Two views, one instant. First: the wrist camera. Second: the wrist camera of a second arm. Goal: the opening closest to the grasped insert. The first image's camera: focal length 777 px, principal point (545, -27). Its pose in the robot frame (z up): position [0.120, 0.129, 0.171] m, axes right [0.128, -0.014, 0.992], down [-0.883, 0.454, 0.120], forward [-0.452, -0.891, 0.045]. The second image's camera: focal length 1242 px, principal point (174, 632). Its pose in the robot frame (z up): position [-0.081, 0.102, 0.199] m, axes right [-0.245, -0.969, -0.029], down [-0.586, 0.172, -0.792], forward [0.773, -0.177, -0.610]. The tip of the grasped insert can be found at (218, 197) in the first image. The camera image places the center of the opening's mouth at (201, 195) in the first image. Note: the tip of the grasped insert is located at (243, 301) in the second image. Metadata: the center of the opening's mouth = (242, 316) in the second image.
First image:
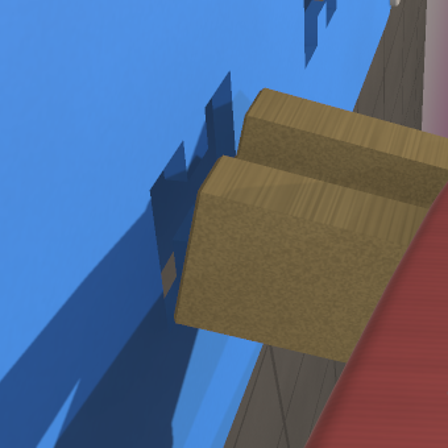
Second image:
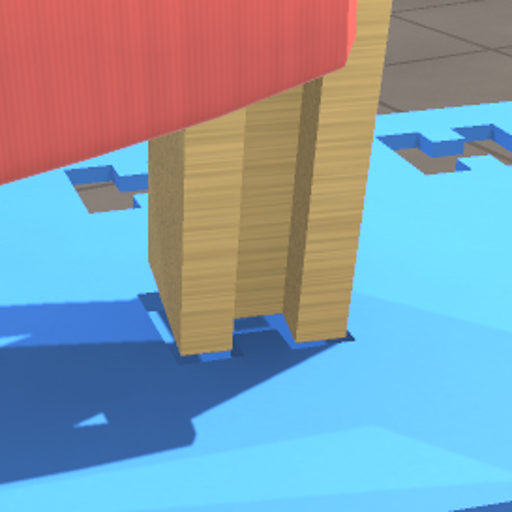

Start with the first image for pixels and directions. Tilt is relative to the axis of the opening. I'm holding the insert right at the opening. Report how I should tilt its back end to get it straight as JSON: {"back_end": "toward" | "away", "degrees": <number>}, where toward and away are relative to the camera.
{"back_end": "toward", "degrees": 7.8}
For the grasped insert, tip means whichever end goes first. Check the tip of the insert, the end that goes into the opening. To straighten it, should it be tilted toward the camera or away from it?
Away from it
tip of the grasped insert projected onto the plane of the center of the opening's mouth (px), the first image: (201, 196)
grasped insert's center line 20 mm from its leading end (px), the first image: (387, 241)
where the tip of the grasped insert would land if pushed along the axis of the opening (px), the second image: (243, 317)
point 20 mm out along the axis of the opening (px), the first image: (375, 213)
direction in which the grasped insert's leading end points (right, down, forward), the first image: [-0.95, -0.29, -0.13]
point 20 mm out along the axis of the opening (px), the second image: (242, 141)
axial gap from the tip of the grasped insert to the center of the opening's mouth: 2.0 mm
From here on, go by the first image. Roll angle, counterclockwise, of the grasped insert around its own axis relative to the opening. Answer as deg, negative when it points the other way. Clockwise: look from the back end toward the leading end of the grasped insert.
-2.7
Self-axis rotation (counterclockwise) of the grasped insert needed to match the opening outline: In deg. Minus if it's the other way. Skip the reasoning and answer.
2.7
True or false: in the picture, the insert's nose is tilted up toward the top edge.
True
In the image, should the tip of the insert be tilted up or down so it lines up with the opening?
down
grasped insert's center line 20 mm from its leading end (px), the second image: (254, 136)
